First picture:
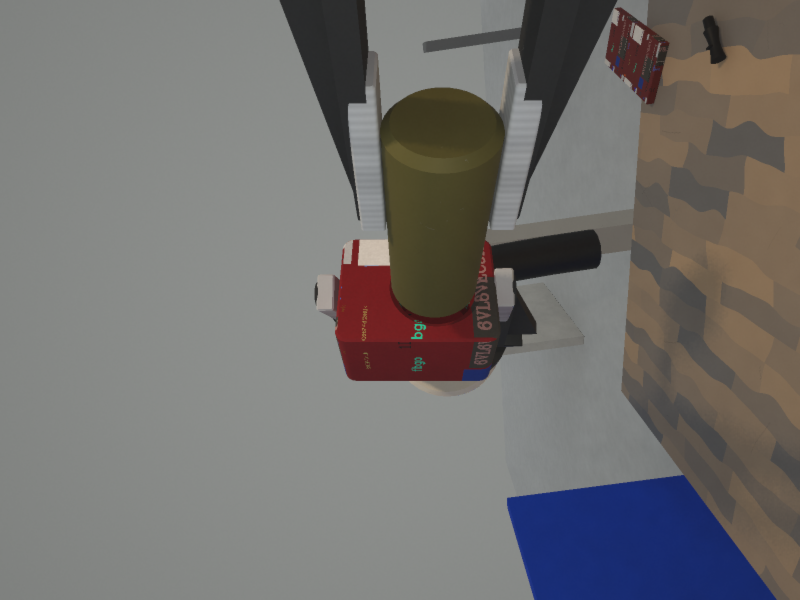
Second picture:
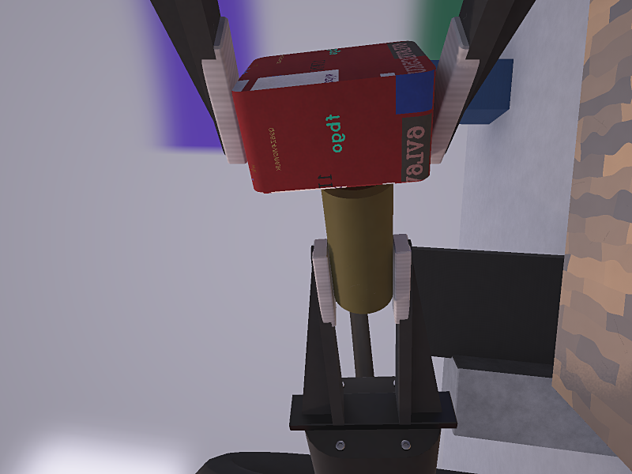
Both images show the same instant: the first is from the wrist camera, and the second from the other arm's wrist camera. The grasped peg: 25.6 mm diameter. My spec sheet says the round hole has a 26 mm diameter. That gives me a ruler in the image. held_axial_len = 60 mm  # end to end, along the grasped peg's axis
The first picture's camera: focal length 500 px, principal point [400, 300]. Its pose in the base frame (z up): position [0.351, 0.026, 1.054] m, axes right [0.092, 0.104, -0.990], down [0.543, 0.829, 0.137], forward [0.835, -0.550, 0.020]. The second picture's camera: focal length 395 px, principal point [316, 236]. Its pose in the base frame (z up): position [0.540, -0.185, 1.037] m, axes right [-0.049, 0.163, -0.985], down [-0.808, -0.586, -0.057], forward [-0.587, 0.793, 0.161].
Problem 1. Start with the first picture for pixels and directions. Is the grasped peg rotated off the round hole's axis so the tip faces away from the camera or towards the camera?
away

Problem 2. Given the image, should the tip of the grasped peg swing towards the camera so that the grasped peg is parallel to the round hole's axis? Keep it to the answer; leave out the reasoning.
yes

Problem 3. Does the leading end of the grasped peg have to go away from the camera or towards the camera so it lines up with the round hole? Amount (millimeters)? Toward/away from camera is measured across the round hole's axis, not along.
away, 5 mm

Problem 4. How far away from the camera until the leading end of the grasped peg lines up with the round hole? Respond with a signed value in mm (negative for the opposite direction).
+5

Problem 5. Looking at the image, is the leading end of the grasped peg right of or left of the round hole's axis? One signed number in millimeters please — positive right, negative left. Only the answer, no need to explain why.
-1

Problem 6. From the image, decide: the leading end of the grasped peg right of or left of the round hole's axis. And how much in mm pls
left, 1 mm

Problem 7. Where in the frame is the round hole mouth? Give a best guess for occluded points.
[435, 286]

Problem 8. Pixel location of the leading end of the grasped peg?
[433, 284]

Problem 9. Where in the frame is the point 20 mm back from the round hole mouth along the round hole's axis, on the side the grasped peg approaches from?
[437, 247]

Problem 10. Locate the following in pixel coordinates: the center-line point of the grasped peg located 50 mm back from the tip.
[440, 158]

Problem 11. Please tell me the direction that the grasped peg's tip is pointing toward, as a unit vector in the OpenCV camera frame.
[0.03, 0.53, 0.85]

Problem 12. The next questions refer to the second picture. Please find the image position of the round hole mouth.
[358, 156]

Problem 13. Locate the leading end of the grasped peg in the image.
[356, 174]

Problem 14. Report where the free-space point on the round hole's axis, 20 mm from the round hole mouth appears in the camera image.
[361, 209]

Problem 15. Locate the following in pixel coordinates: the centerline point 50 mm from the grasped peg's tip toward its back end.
[362, 278]

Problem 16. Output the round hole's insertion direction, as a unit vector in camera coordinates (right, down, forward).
[-0.11, -0.81, -0.58]

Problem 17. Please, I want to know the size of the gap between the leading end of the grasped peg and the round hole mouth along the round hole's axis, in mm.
9 mm

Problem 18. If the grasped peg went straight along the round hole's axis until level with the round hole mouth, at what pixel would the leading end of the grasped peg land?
[354, 150]

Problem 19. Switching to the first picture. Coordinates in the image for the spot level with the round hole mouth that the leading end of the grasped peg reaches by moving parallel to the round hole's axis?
[432, 300]
